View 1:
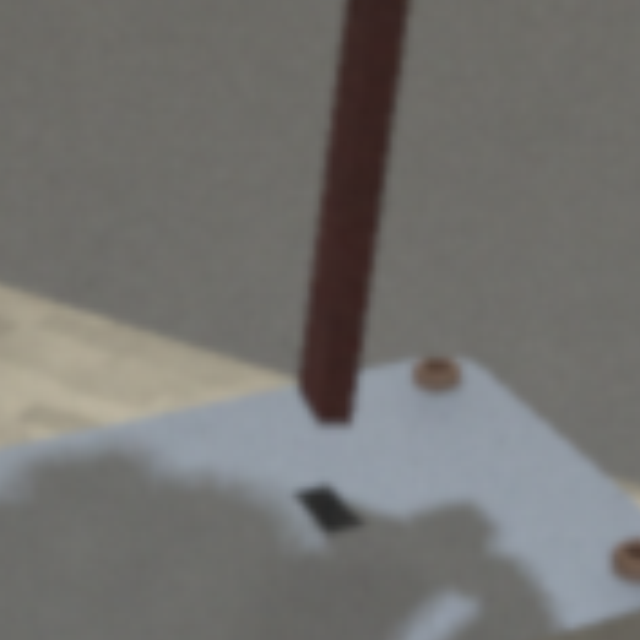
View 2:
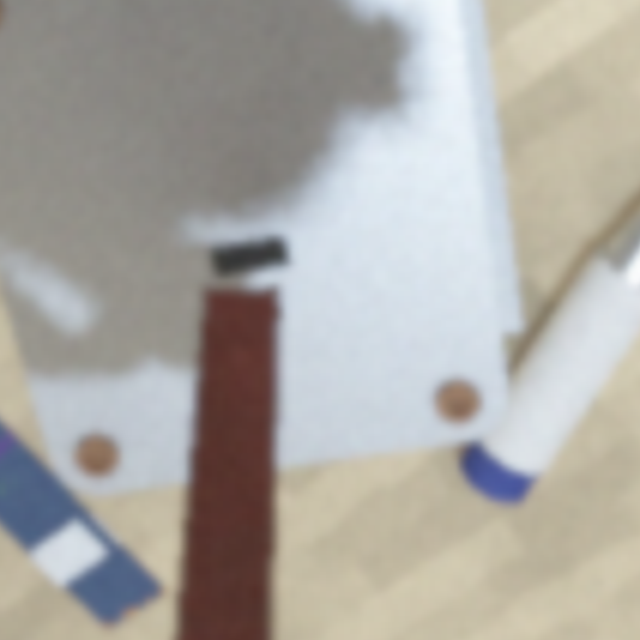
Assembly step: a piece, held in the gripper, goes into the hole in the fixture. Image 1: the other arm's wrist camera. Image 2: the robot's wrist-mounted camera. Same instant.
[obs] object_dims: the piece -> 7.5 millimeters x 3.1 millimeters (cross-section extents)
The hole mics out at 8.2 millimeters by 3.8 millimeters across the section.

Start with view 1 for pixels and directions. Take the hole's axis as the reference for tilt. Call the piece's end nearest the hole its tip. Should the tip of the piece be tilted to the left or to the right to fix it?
The tip should be tilted to the right.
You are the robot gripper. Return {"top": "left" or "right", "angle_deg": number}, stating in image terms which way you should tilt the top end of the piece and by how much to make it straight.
{"top": "left", "angle_deg": 8}
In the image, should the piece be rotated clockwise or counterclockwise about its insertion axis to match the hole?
counterclockwise
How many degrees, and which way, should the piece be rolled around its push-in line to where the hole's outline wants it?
8° counterclockwise.
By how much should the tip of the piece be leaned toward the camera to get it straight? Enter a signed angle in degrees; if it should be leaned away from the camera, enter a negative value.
-3°
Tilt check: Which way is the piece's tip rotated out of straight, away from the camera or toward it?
The tip is rotated 3° toward the camera.
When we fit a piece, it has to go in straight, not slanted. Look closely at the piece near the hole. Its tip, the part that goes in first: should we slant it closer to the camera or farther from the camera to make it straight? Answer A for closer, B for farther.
B
